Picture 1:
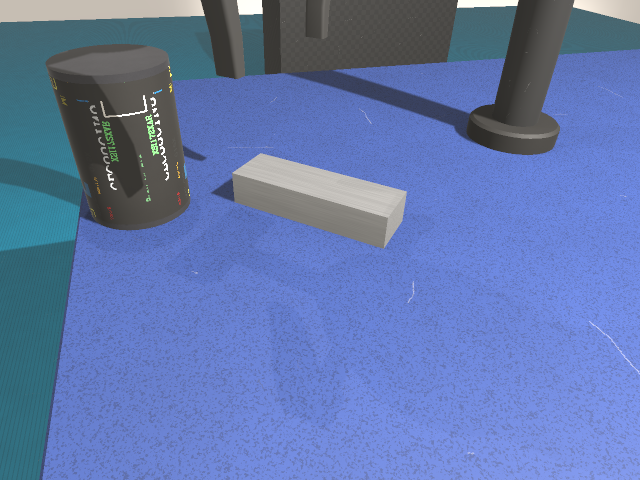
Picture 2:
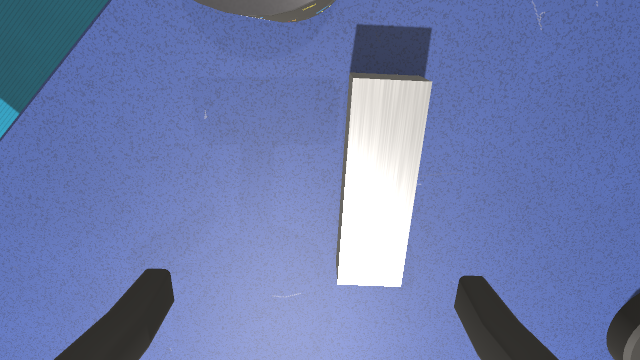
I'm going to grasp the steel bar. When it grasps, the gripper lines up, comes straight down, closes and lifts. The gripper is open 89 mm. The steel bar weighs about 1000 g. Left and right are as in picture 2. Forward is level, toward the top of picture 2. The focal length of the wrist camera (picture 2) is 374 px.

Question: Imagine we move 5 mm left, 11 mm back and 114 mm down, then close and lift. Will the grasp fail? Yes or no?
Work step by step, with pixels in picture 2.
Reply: Open fingertips: [236, 181] and [383, 185]
Their height above the table: 10 mm
Way in: a finger hits the steel bar at [401, 185].
Answer: Yes

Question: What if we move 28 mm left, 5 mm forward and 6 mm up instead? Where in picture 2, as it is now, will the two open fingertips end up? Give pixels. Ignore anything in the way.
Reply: [69, 286] and [371, 292]

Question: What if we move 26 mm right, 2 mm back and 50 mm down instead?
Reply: [274, 217] and [476, 222]
